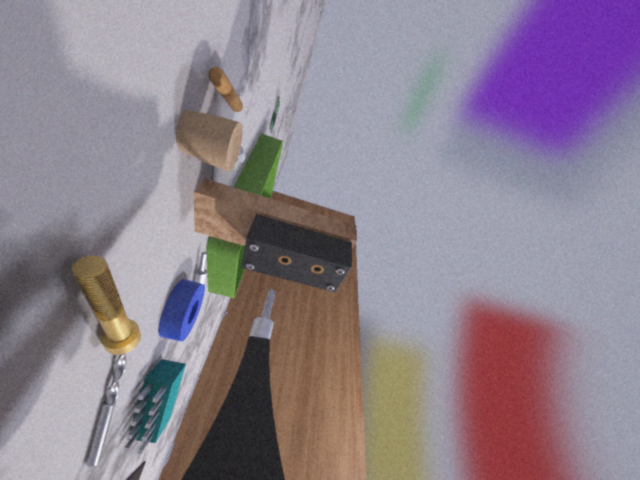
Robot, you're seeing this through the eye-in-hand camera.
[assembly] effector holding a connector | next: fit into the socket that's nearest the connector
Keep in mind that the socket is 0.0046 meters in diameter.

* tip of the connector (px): x=272, y=290
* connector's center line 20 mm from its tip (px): x=262, y=326
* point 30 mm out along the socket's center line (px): x=274, y=303
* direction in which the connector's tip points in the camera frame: [0.08, -0.69, 0.72]
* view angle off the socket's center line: 49 degrees
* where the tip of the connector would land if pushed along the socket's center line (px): x=281, y=255
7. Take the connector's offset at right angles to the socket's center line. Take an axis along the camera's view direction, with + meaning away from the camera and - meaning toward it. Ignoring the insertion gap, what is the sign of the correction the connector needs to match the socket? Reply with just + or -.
+
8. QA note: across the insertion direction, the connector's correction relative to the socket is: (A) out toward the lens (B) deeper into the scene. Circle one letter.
B
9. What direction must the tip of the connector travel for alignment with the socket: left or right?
right
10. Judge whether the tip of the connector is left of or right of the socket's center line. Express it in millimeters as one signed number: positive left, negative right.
3
